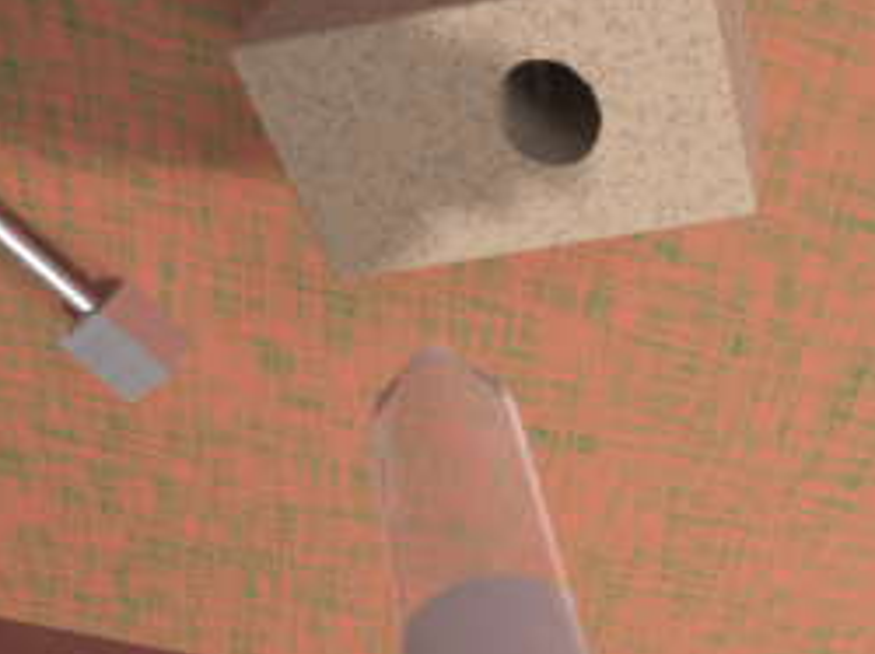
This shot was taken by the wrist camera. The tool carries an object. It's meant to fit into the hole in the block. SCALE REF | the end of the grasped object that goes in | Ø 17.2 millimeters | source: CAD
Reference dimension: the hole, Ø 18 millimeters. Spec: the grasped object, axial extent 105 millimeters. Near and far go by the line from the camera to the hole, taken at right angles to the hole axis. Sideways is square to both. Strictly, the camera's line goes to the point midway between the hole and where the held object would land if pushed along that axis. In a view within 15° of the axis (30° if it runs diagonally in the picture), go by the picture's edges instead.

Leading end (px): [430, 357]
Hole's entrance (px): [548, 114]
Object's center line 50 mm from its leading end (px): [488, 624]
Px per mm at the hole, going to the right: 6.3
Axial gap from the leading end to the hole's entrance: 0.070 m
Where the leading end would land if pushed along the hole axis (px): [522, 135]

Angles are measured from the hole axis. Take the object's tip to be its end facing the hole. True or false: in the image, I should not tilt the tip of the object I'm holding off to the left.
True

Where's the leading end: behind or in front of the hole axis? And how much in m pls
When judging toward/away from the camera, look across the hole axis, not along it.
Behind, 0.005 m

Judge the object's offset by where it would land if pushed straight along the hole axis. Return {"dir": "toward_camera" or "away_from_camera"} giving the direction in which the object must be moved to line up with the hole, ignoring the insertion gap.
{"dir": "toward_camera"}
